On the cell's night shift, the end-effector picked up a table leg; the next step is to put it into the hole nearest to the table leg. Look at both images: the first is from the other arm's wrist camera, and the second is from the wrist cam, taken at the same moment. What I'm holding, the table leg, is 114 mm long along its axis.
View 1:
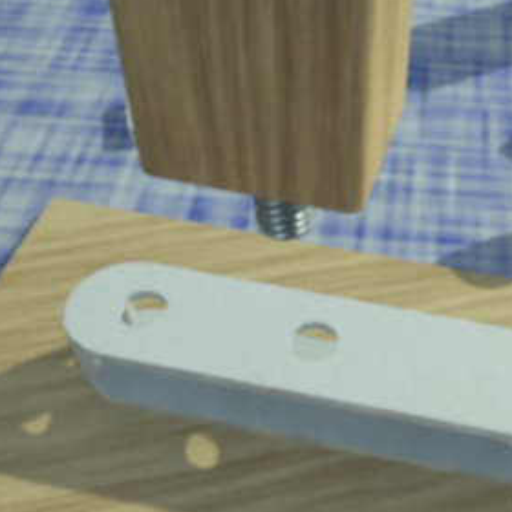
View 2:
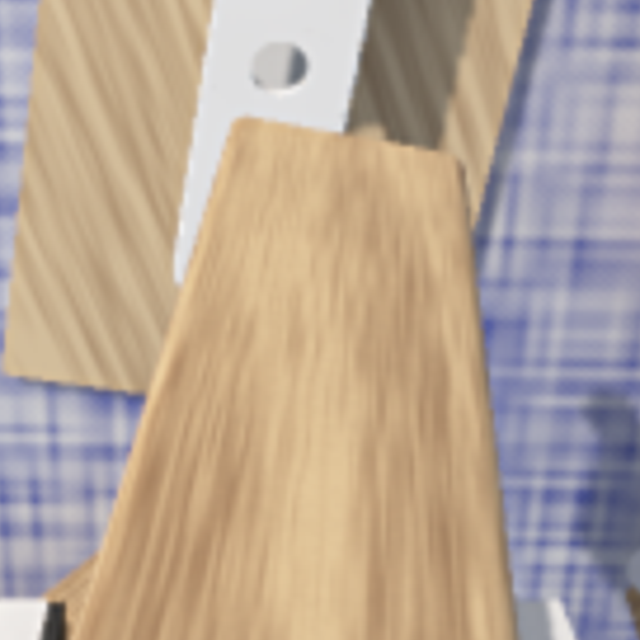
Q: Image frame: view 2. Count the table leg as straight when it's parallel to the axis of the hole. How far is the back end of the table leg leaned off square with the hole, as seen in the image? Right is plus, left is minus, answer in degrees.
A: -5°
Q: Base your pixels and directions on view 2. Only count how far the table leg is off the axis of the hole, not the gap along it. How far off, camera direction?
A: 2.1 mm too far from the camera.
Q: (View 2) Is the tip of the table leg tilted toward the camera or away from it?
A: away
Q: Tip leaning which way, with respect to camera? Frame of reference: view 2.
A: Away from the camera.
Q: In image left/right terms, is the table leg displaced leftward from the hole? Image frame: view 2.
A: No
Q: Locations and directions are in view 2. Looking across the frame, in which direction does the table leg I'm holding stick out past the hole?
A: To the right.
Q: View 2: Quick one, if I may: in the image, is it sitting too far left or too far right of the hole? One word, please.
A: right
